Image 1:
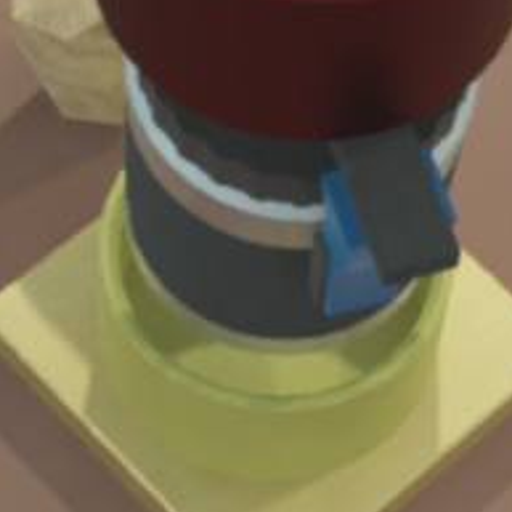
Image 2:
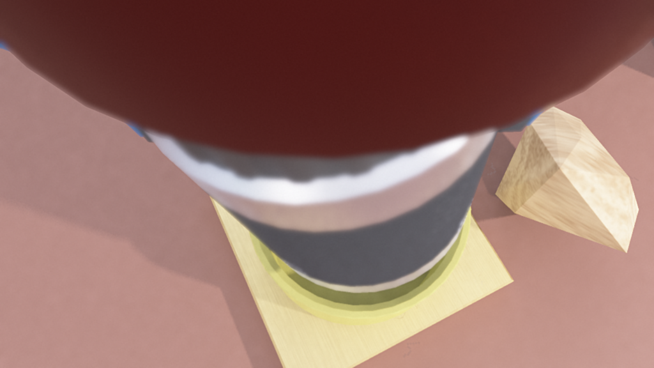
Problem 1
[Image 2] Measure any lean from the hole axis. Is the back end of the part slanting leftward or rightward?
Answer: It slants leftward.
